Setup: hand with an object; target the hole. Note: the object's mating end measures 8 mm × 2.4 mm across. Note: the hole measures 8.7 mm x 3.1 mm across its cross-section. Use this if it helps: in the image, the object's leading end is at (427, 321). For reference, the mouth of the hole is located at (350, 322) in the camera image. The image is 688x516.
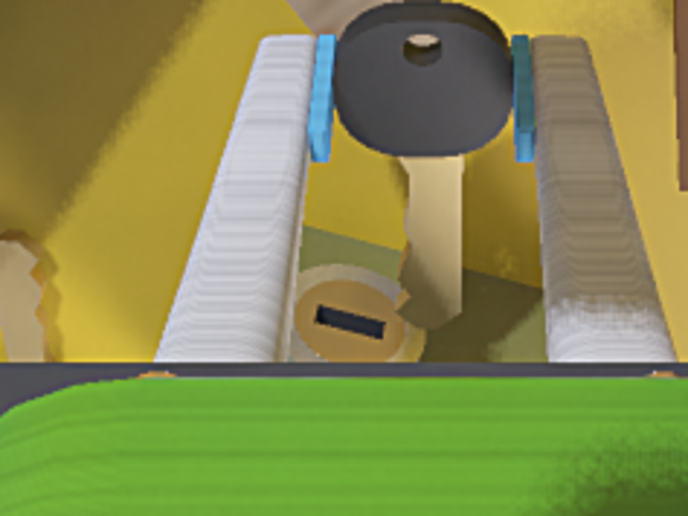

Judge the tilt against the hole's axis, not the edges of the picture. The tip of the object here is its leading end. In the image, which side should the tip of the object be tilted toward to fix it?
Left

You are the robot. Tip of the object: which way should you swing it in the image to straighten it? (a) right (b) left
b

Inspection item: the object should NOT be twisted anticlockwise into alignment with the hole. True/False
True

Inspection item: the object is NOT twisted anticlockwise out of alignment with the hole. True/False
False

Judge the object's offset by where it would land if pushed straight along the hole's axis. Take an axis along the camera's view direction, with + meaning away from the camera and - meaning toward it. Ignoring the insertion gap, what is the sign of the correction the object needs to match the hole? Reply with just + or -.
+

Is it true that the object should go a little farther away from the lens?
Yes
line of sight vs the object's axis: 40.1°
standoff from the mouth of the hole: 7.2 mm

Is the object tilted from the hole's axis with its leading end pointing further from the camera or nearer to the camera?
further
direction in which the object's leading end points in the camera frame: [0.00, 0.76, 0.65]
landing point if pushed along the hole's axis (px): (413, 359)
